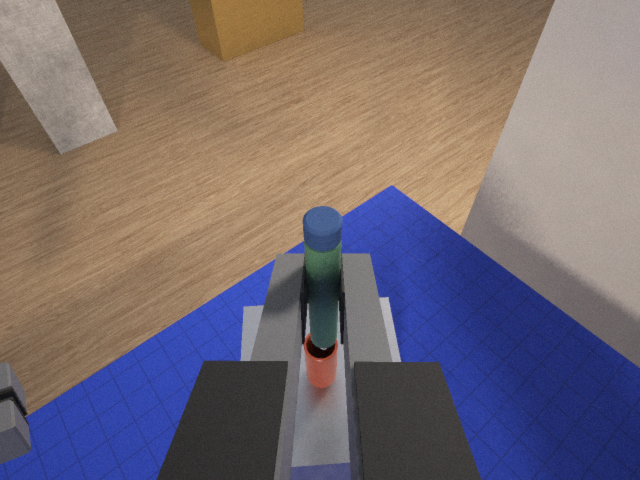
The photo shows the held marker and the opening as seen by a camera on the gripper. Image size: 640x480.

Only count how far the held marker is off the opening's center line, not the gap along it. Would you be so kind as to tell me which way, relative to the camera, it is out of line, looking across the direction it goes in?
Toward the camera

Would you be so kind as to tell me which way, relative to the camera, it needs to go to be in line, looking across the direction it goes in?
Away from the camera

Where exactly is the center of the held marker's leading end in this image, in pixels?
x=323, y=349

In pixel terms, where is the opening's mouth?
x=320, y=344

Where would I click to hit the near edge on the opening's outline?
x=320, y=358

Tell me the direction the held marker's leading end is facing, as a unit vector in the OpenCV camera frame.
[0.01, 0.63, 0.78]

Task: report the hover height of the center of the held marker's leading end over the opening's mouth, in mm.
4.6 mm

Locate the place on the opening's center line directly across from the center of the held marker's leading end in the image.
x=320, y=340

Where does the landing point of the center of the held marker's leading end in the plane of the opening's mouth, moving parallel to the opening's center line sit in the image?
x=323, y=353

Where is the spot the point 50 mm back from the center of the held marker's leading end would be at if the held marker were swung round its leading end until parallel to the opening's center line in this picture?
x=323, y=297
